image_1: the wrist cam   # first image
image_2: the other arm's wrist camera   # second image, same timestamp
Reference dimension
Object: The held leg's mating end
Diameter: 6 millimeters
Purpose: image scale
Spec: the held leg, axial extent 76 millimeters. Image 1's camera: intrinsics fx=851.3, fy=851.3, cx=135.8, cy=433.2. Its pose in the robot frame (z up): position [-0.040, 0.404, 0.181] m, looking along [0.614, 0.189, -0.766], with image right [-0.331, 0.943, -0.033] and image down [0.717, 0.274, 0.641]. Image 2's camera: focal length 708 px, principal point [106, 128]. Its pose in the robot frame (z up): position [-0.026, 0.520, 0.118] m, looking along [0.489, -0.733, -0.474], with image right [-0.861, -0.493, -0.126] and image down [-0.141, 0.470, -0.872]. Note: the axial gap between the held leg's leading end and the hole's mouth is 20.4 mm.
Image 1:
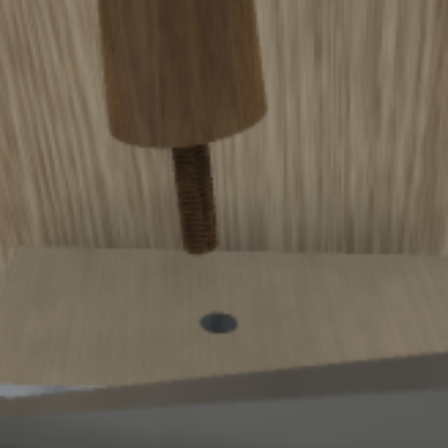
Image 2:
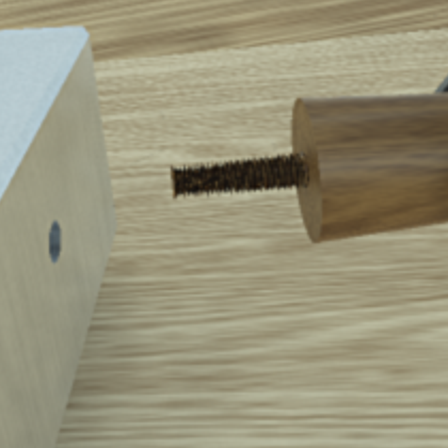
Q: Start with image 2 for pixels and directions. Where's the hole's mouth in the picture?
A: [55, 241]

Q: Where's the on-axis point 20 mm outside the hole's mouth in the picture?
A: [170, 243]

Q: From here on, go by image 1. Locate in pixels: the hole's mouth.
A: [218, 323]

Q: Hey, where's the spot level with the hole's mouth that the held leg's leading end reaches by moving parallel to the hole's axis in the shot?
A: [194, 349]

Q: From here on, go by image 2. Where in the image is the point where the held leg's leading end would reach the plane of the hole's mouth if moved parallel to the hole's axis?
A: [53, 182]

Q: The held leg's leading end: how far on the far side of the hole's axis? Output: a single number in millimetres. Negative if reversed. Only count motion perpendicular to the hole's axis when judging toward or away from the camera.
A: -1.5

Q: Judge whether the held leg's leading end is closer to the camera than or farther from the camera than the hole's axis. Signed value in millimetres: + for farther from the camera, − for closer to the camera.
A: -1.5

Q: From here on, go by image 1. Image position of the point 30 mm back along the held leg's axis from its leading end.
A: [180, 58]

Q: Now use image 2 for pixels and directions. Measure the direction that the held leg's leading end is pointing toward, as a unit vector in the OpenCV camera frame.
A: [-0.99, 0.10, 0.10]

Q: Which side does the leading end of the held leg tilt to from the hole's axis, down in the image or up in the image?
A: down

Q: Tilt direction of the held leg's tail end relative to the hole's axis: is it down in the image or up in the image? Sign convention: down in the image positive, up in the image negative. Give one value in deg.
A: -5

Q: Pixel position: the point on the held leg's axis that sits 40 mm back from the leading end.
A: [421, 159]

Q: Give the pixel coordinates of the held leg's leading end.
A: [171, 182]

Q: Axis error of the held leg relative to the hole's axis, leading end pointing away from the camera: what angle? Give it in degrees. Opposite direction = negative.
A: -7

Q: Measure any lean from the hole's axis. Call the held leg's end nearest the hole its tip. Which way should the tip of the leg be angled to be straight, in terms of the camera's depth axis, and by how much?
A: Away from the camera, 7°

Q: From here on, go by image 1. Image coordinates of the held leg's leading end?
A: [200, 246]

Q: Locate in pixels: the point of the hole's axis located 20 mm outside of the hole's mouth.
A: [226, 224]
